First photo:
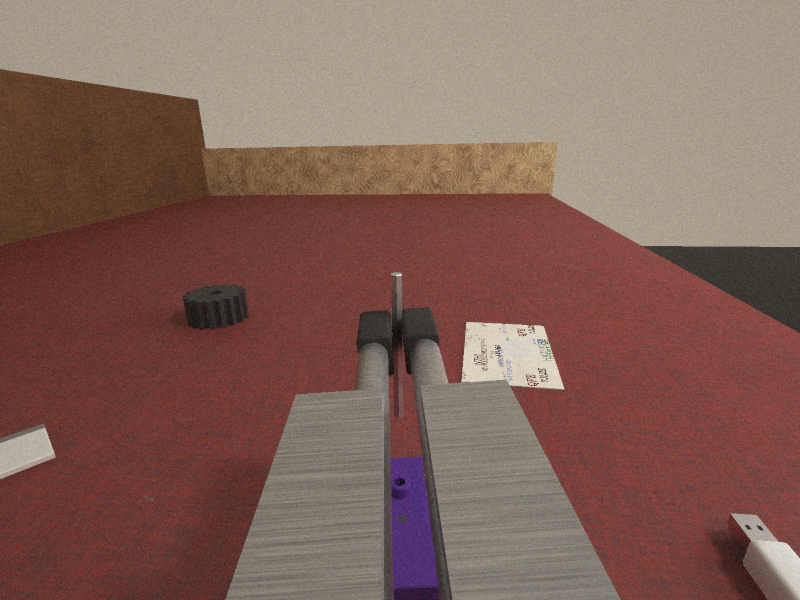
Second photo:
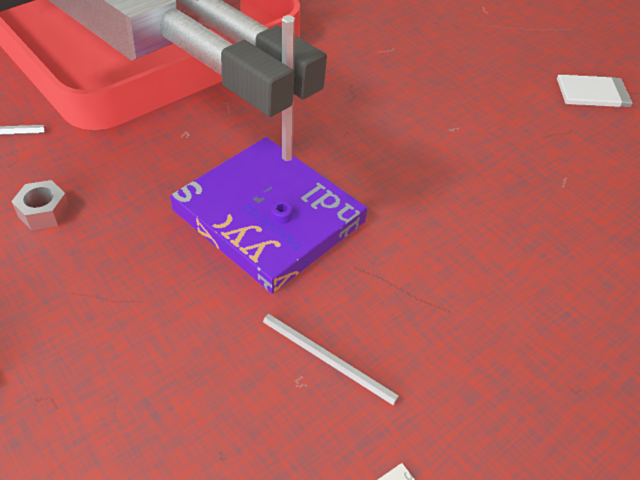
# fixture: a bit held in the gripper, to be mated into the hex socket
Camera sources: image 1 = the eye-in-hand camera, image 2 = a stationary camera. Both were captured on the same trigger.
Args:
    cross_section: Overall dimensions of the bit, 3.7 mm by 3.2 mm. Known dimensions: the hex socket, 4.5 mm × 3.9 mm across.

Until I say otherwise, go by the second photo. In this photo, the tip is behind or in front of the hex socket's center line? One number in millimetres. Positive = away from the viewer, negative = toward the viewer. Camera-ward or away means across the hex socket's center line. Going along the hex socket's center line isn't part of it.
-2.1
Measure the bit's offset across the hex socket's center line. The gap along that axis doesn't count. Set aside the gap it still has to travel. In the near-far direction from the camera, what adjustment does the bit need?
Move it farther from the camera.
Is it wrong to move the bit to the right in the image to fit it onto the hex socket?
Yes
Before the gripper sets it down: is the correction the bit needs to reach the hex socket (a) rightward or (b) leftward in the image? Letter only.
b
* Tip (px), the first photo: (398, 415)
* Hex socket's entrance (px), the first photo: (399, 481)
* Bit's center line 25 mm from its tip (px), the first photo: (397, 349)
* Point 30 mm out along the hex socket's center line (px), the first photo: (398, 409)
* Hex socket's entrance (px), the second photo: (281, 208)
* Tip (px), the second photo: (287, 157)
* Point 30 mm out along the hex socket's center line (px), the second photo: (281, 144)
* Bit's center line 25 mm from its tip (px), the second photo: (287, 95)
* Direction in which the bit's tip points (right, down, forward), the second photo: [-0.04, 0.65, 0.76]
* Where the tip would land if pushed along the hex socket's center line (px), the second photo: (286, 212)
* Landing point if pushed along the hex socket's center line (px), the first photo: (399, 476)
